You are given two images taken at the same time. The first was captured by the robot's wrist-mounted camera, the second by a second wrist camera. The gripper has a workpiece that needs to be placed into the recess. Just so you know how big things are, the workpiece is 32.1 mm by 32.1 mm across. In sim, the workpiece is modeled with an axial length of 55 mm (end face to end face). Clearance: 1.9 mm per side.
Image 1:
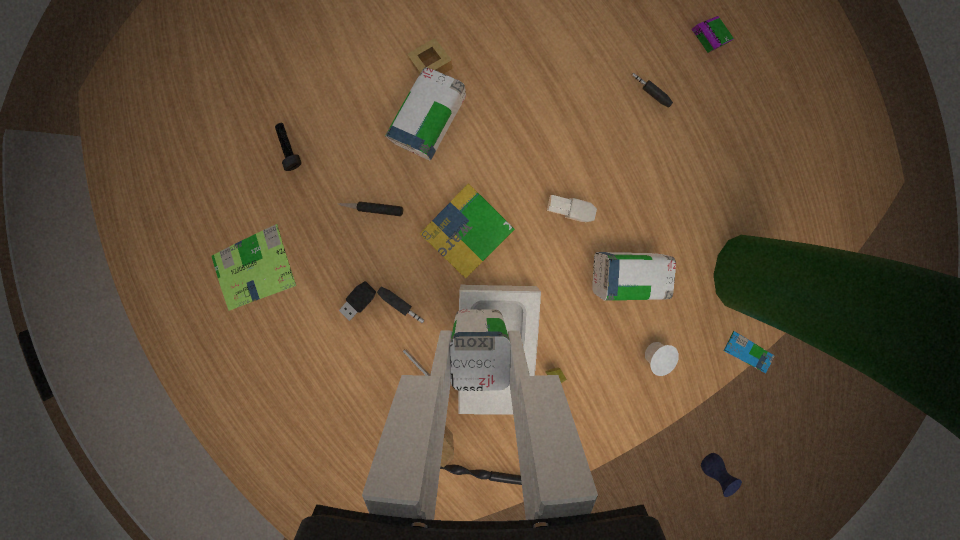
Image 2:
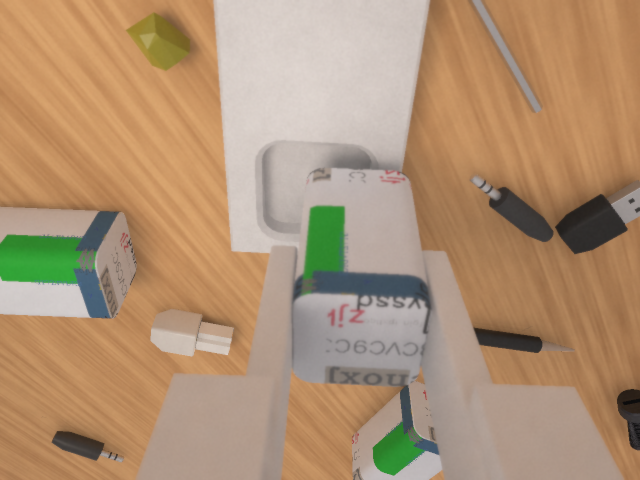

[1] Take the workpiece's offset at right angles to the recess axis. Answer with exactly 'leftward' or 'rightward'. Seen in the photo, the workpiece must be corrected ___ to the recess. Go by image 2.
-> leftward
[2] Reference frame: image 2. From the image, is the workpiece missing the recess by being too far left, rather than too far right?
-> No
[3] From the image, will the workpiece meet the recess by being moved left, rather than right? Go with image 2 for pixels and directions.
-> Yes
